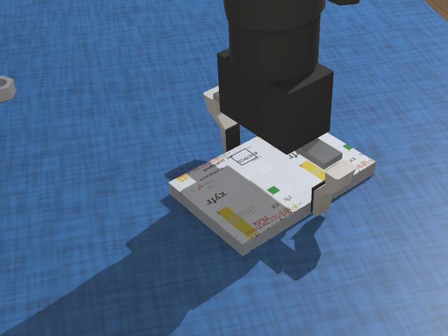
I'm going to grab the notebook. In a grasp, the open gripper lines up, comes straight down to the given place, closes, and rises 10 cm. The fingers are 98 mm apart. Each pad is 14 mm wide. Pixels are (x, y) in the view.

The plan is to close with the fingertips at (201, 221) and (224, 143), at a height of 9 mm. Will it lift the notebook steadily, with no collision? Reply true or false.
false
